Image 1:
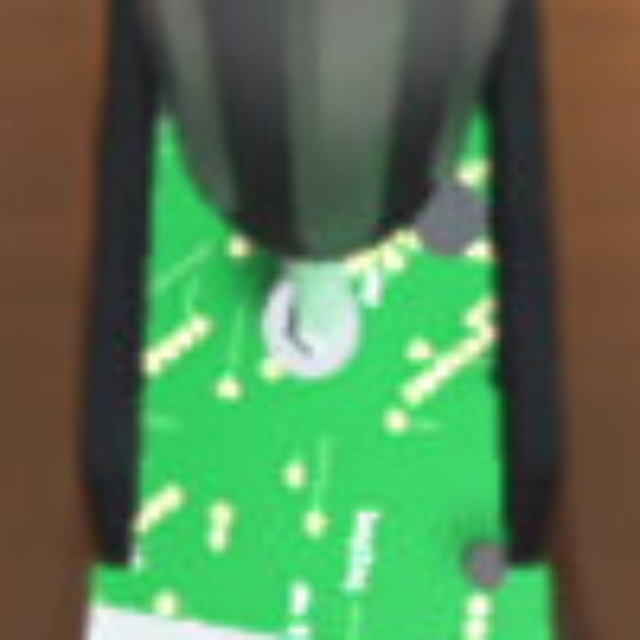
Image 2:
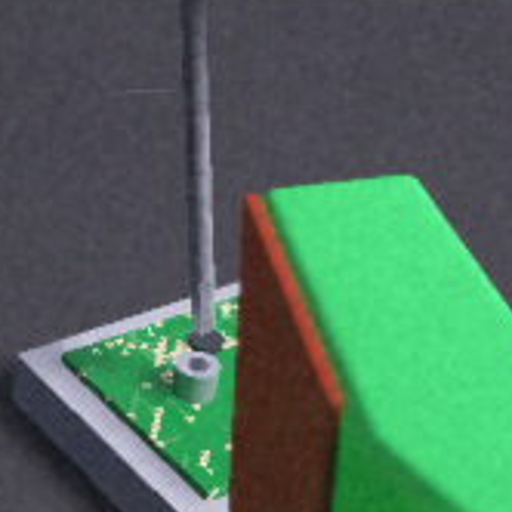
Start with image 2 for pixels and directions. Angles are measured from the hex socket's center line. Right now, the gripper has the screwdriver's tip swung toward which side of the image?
Right
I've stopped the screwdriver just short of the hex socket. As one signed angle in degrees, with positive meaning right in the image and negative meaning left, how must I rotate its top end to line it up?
10.2°
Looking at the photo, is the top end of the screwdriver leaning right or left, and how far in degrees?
Left, 10.2°
